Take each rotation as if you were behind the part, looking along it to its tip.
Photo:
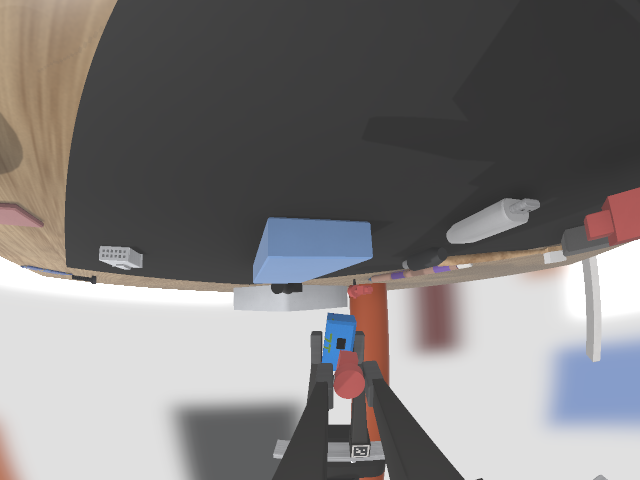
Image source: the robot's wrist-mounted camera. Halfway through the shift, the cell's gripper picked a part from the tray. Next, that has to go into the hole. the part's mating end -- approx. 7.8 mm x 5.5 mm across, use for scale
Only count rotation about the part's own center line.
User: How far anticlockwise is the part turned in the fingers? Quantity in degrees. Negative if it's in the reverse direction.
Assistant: -12
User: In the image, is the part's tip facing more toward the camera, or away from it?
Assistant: away
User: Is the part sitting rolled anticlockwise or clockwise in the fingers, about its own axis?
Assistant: clockwise
